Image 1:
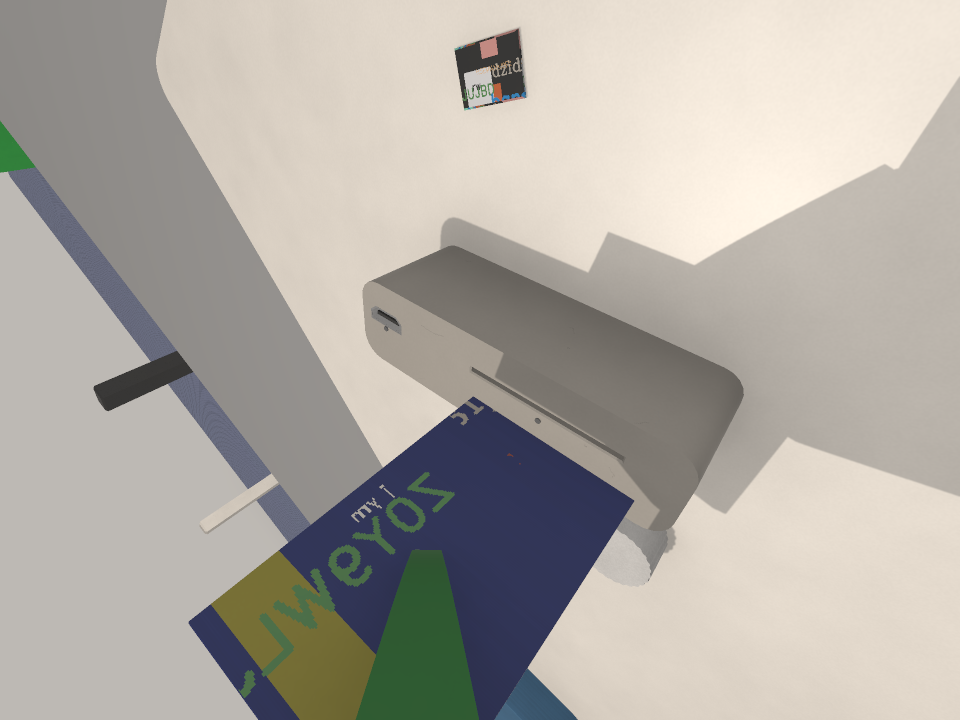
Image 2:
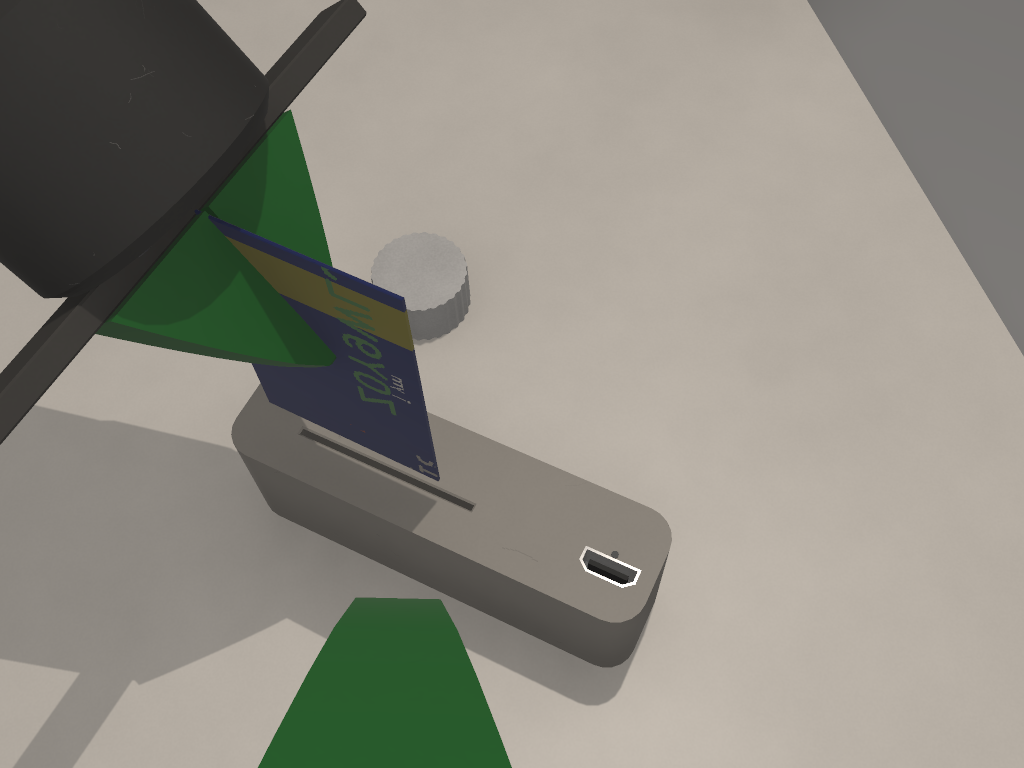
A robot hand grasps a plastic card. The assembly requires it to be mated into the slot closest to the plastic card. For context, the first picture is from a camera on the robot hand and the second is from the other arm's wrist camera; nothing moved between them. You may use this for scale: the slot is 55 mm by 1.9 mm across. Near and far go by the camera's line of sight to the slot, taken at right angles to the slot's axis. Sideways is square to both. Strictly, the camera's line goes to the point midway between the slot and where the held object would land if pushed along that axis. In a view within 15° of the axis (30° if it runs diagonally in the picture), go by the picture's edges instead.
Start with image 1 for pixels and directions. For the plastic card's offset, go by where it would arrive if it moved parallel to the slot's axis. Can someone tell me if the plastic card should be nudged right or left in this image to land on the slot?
It should be nudged left.
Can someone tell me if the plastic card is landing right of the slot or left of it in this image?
It's landing right of it.
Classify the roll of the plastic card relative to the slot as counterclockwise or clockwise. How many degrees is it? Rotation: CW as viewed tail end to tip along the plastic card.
Clockwise, 1°
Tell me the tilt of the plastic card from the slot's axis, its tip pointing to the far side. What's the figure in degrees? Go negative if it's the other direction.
0
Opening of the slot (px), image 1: [540, 410]
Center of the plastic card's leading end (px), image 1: [546, 444]
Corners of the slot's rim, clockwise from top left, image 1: [472, 368], [621, 456], [620, 461], [471, 372]
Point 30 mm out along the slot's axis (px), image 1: [479, 470]
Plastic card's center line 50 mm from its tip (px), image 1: [423, 576]
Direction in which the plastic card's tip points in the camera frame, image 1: [0.62, -0.45, 0.64]
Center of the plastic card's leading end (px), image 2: [353, 440]
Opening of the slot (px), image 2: [385, 468]
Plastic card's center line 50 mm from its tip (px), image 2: [320, 343]
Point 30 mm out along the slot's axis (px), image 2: [369, 417]
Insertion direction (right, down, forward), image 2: [0.03, 0.50, 0.87]
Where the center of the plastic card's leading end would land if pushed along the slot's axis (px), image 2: [358, 455]
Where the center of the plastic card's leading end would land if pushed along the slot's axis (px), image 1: [564, 425]
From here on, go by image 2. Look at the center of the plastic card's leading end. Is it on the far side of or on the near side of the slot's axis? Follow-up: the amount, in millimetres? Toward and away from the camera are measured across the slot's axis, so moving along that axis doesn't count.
Far side, 6 mm
